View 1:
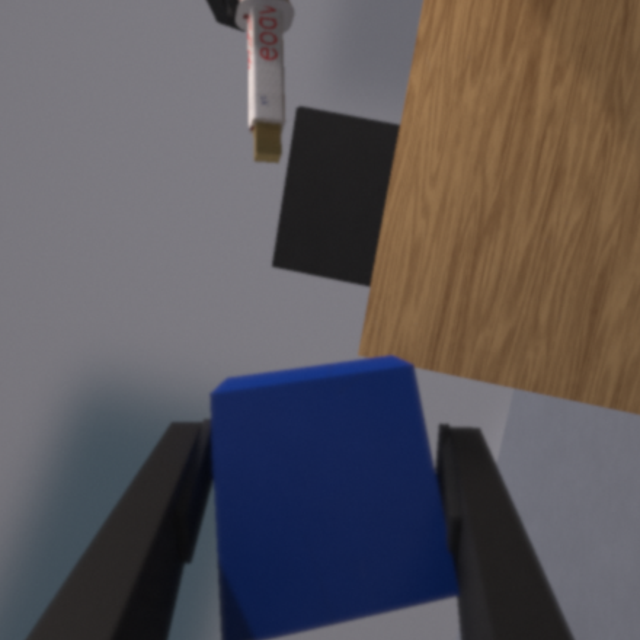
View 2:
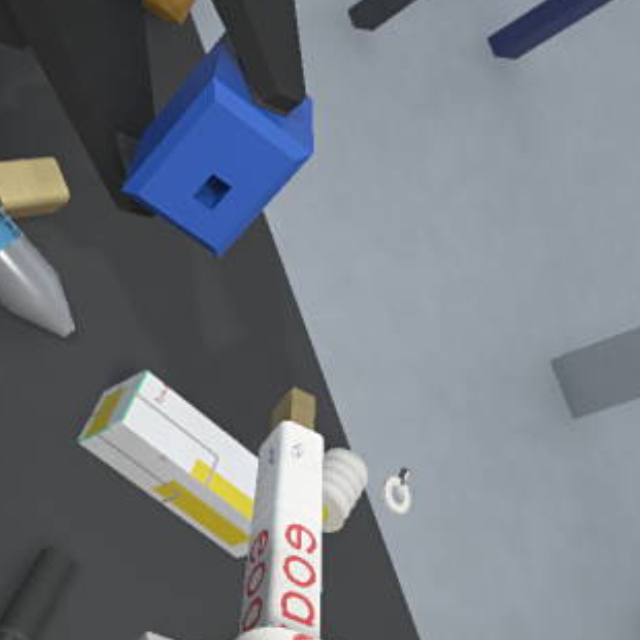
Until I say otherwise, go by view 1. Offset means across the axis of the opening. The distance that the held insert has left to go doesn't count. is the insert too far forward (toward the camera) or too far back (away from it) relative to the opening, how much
too far back, 17.4 mm
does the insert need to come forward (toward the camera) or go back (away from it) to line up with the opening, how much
forward, 17.4 mm
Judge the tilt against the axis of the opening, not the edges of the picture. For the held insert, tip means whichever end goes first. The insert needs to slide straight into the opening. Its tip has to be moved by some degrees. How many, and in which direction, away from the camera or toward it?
2 degrees, away from the camera.
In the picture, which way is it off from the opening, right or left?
left
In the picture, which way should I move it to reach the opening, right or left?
right
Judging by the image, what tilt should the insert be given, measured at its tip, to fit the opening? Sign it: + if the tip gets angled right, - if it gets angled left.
4°
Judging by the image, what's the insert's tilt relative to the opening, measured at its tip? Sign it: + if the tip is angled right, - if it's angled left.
-4°
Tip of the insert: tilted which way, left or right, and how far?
4° to the left
